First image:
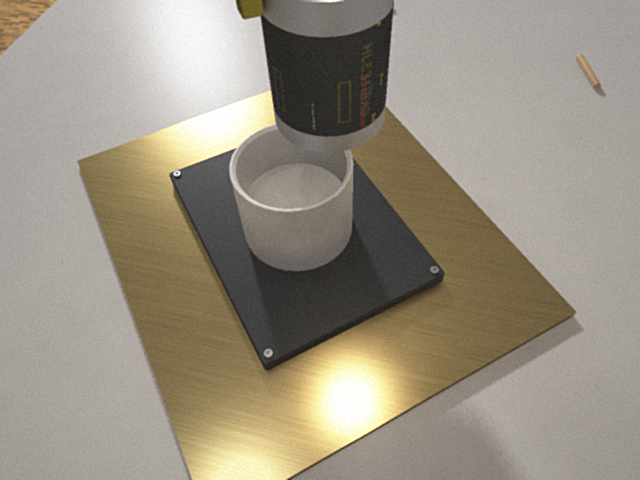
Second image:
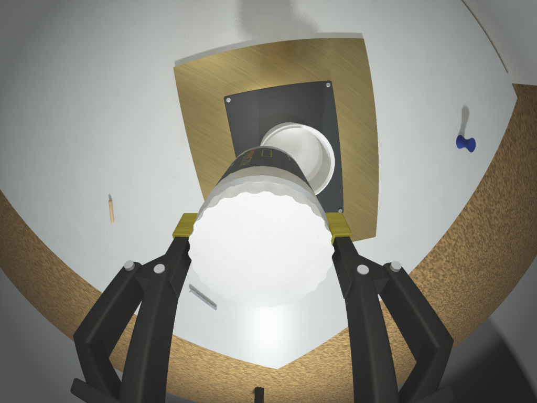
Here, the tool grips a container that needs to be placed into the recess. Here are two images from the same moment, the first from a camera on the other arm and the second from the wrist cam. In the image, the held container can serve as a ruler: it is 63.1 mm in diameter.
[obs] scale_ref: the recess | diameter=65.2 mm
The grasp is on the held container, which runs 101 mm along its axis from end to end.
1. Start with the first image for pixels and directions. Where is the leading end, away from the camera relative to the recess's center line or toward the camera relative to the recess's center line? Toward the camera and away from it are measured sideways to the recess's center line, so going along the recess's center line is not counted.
Away

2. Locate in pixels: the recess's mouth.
[291, 163]

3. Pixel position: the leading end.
[329, 115]

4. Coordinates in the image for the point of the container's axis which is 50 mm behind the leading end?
[327, 38]

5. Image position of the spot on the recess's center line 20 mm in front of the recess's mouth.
[288, 137]

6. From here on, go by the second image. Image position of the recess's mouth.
[296, 164]

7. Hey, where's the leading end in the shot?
[264, 183]

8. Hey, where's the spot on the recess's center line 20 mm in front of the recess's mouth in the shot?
[299, 169]

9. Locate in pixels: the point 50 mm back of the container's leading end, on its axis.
[263, 208]

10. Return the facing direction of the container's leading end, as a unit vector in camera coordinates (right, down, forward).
[0.00, -0.39, 0.92]

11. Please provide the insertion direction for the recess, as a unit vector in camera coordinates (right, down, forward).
[0.00, -0.39, 0.92]

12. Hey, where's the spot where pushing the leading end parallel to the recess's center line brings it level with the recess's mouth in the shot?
[265, 177]

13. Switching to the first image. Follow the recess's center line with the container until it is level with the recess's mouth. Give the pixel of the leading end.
[330, 137]

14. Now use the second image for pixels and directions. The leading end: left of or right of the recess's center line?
Left

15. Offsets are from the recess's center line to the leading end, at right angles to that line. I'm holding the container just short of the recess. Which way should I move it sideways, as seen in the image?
Right.
